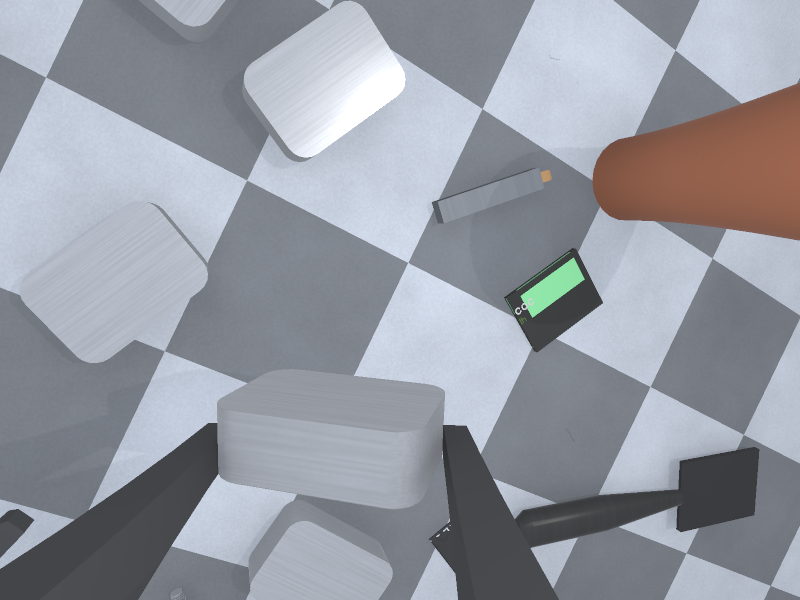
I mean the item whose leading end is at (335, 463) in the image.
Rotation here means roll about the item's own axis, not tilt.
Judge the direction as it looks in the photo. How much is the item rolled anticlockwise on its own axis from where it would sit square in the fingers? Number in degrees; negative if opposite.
-14
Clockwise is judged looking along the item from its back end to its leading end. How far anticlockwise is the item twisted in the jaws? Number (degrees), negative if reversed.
-14
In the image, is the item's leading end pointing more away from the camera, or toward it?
away
